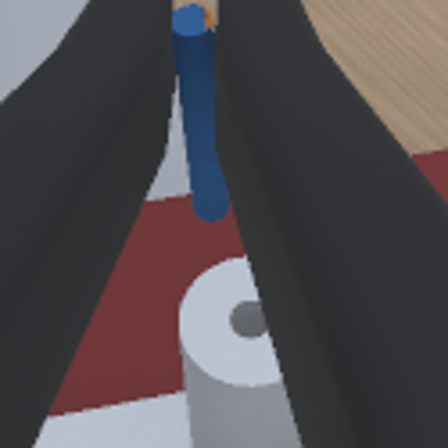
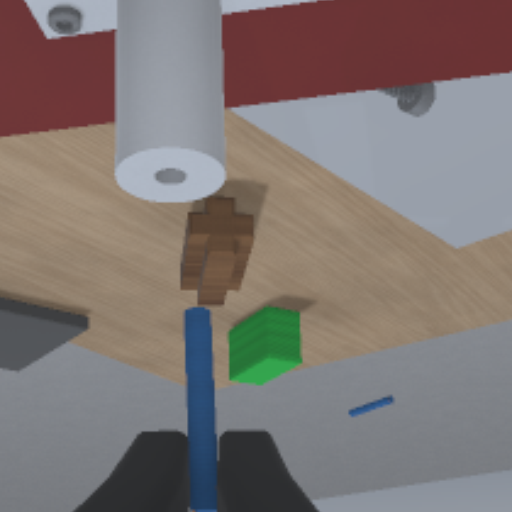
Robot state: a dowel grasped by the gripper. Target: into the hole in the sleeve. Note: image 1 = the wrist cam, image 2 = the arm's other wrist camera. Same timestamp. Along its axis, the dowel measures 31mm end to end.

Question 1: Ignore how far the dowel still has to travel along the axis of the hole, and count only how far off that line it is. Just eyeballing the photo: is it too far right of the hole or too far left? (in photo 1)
It's too far left.

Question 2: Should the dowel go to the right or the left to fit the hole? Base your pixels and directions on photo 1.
It should go to the right.

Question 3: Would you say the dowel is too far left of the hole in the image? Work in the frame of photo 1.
Yes
